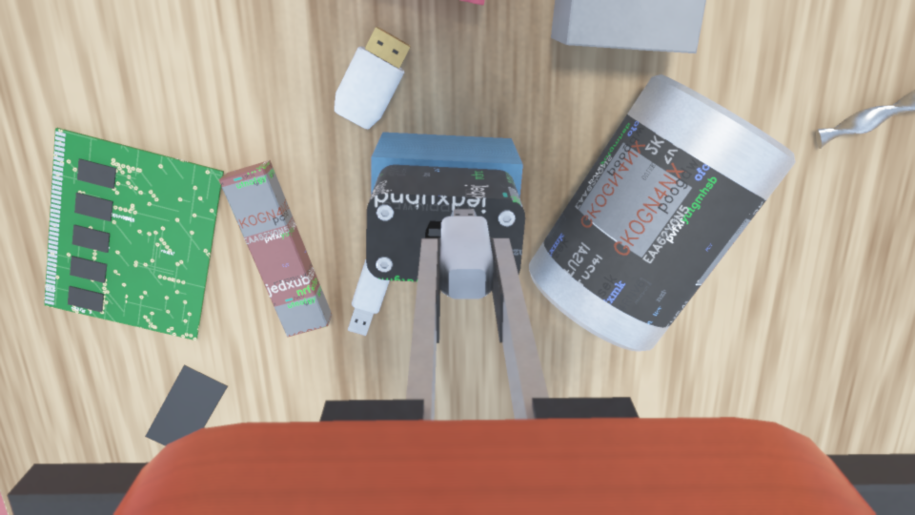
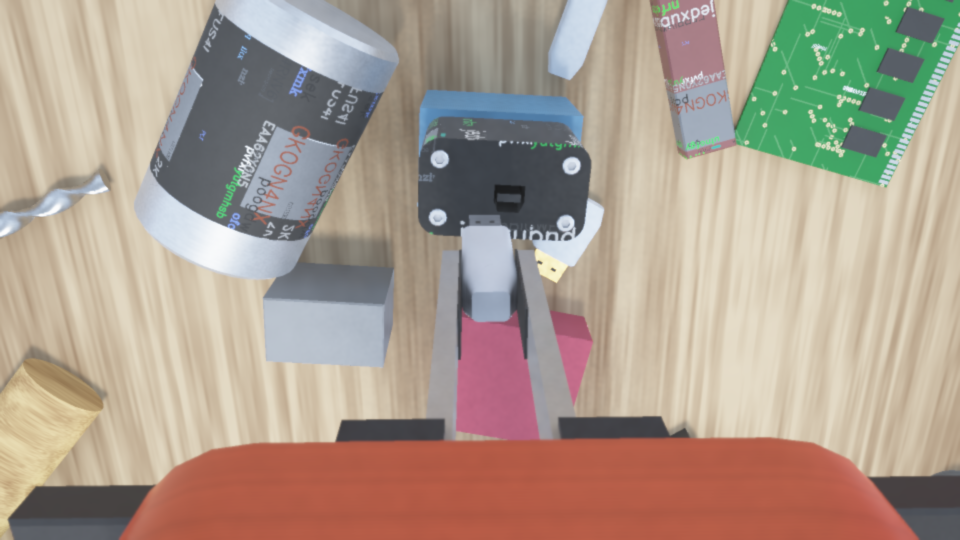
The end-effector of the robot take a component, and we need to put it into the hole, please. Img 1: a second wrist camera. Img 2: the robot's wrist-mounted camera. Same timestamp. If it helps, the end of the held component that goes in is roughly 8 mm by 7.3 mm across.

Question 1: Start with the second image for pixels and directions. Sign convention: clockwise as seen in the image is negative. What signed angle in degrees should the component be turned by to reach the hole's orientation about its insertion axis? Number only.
-3
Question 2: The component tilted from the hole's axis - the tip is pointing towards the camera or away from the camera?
towards
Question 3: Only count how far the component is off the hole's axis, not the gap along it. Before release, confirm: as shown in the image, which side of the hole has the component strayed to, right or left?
Left
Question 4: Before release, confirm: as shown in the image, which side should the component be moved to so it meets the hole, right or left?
Right
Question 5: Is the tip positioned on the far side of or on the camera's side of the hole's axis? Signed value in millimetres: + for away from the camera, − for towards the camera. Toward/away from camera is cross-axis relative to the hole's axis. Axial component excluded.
5.0
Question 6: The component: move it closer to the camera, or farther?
Closer
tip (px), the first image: [463, 221]
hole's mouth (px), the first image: [439, 233]
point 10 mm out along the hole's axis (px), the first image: [439, 245]
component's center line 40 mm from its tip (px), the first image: [466, 273]
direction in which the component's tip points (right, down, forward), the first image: [0.00, -0.33, 0.94]
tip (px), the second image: [484, 227]
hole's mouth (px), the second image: [509, 198]
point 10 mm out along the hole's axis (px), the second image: [511, 209]
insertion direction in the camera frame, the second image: [-0.01, -0.37, 0.93]
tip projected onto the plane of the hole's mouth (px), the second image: [483, 220]
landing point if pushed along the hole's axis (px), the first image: [463, 214]
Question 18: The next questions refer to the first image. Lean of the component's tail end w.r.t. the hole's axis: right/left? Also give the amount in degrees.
0°
